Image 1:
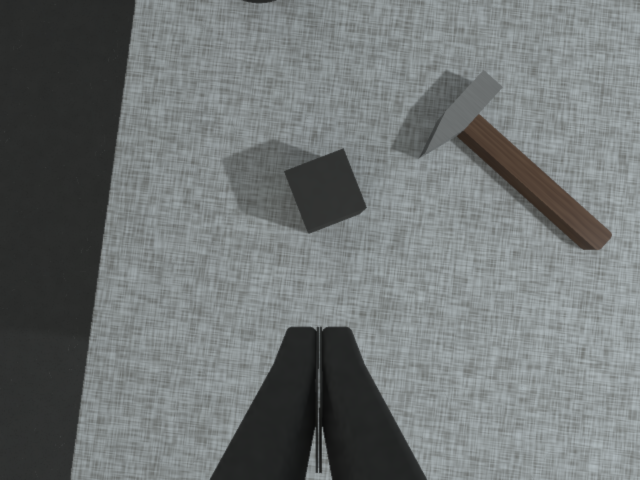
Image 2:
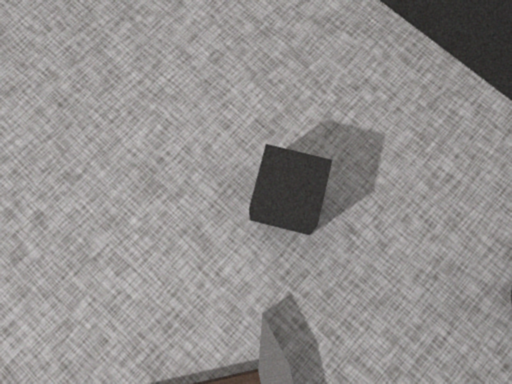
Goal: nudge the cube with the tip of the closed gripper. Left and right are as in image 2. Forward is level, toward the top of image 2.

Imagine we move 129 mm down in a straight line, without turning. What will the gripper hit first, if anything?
Nothing
